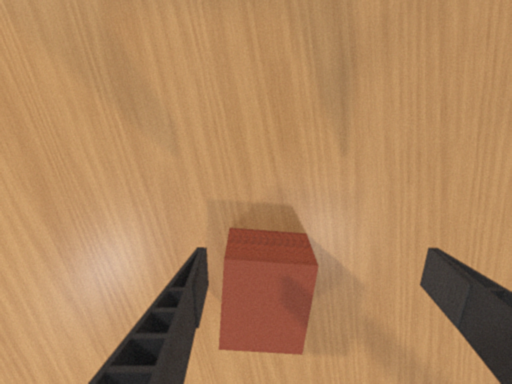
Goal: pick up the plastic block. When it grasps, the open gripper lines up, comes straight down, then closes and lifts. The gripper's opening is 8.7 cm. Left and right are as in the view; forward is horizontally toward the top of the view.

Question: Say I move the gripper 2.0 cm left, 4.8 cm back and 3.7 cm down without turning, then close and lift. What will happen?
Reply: It's held firmly, and lifts cleanly.

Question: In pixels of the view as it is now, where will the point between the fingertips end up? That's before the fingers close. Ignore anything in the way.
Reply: (263, 301)

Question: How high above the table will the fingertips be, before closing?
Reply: 3.2 cm

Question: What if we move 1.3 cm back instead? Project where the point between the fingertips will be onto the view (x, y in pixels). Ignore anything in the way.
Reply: (314, 292)

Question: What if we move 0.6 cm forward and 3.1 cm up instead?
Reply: (338, 306)

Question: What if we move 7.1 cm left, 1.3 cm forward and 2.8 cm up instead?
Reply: (97, 282)
